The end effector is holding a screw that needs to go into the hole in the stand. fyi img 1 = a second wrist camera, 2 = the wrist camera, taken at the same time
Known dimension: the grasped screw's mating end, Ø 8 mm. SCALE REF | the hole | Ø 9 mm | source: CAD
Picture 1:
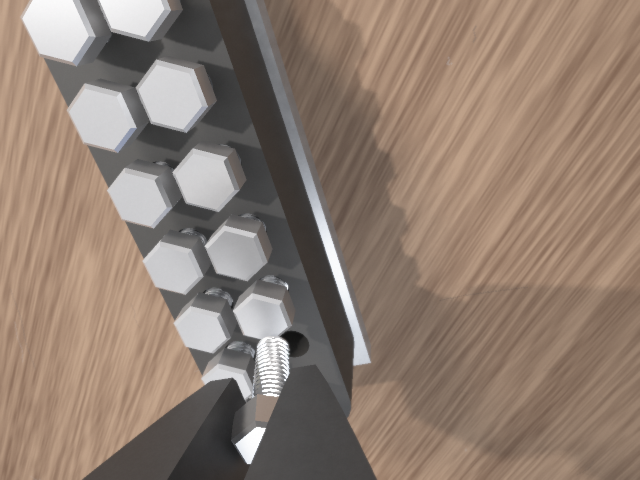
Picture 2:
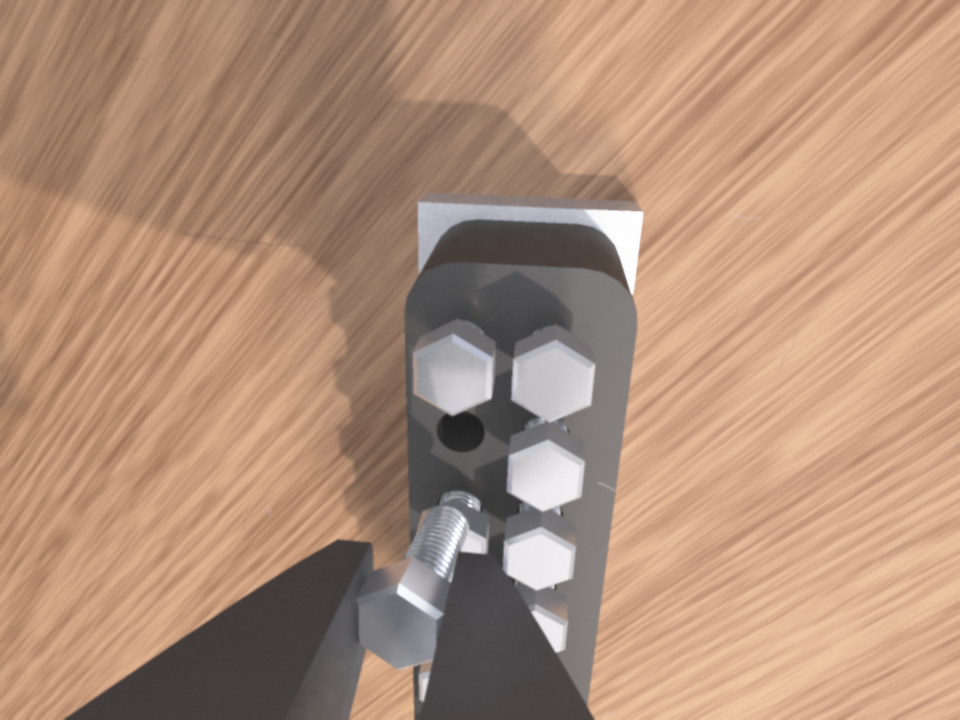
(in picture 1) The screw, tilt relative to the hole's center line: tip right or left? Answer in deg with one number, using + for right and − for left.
-9

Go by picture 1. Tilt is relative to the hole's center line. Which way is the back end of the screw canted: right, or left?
It's canted right.

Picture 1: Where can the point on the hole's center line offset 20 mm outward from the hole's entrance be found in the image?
[280, 397]

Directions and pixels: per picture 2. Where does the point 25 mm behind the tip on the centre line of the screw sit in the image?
[402, 619]

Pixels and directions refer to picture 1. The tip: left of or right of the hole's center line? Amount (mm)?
Left, 4.7 mm

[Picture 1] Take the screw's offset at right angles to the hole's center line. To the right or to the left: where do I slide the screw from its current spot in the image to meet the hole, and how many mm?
To the right, 4.7 mm

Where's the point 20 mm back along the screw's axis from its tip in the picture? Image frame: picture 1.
[269, 415]

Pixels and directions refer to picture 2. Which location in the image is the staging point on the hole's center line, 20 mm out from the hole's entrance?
[445, 496]

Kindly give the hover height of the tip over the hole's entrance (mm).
14.2 mm

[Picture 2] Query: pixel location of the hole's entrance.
[460, 431]

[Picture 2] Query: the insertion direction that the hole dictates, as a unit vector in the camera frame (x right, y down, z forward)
[0.10, -0.42, 0.90]

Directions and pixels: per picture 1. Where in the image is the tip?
[273, 347]

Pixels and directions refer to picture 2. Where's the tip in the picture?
[447, 525]

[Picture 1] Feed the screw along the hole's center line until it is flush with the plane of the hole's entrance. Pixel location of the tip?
[282, 313]

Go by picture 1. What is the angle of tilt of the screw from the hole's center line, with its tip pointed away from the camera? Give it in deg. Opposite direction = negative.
-3

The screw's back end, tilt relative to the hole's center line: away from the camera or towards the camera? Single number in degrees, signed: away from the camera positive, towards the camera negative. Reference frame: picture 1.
+3

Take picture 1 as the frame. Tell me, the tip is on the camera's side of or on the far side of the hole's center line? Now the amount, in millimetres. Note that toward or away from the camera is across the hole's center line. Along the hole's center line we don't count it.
Camera's side, 9.1 mm

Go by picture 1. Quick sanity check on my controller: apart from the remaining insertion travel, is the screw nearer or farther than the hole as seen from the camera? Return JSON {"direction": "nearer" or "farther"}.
{"direction": "nearer"}

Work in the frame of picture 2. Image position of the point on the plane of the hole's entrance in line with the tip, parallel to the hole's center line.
[457, 477]

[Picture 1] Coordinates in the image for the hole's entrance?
[292, 344]
